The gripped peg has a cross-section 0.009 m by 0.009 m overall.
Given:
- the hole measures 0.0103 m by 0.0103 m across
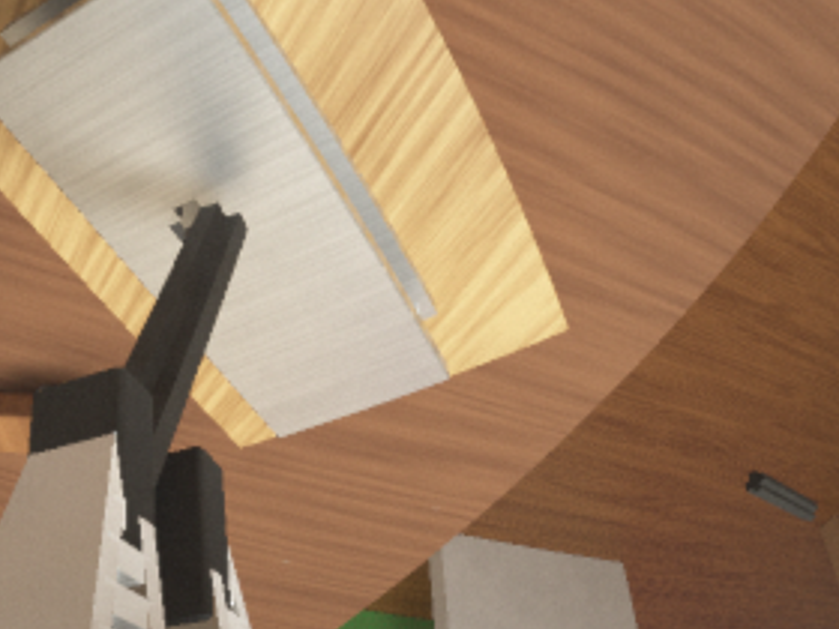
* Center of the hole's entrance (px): (199, 223)
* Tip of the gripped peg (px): (219, 227)
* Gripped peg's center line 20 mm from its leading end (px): (192, 294)
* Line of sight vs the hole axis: 38°
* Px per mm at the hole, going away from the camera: 4.4
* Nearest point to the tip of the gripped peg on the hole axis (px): (196, 249)
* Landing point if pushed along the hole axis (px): (221, 202)
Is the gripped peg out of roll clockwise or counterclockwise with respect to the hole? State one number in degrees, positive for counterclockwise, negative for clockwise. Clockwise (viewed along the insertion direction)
-8
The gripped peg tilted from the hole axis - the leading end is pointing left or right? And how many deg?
9° right
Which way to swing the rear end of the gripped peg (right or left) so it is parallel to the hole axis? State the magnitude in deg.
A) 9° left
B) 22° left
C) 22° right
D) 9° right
D
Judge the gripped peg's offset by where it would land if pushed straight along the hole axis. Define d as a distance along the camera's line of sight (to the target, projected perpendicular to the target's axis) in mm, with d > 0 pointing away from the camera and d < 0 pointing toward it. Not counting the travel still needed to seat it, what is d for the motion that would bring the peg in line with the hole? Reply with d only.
5.2
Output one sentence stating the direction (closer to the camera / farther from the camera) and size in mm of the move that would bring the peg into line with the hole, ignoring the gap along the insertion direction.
Move it 5.2 mm farther from the camera.
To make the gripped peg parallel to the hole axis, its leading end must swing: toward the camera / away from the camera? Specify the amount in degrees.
7° toward
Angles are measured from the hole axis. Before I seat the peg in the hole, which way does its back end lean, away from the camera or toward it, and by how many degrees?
Toward the camera, by 7 degrees.
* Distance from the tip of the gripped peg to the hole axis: 6.3 mm
